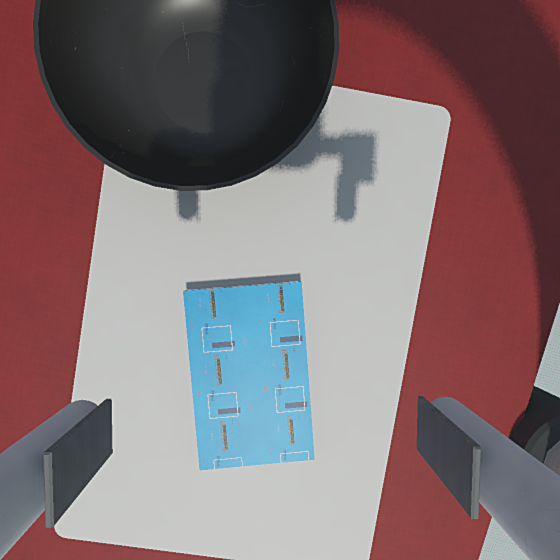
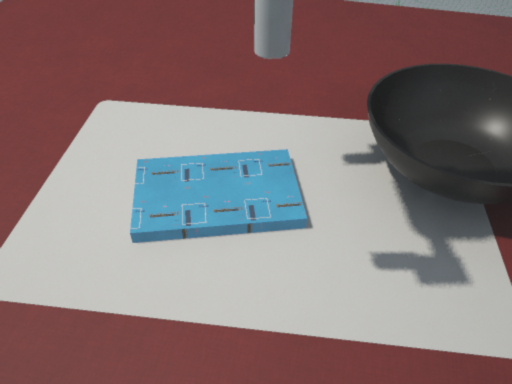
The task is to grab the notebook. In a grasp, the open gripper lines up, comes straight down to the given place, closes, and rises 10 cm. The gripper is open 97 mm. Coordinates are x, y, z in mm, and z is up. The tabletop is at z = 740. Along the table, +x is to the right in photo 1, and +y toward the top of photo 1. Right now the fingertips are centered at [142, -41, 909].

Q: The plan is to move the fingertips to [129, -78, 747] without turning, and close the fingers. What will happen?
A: It's held firmly, and lifts cleanly.

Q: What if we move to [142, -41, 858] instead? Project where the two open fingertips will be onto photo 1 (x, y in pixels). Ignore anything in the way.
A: [160, 374] and [371, 373]

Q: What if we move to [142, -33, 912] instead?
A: [106, 406] and [422, 403]

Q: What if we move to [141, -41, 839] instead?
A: [169, 362] and [358, 361]

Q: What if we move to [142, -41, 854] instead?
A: [163, 372] and [369, 371]
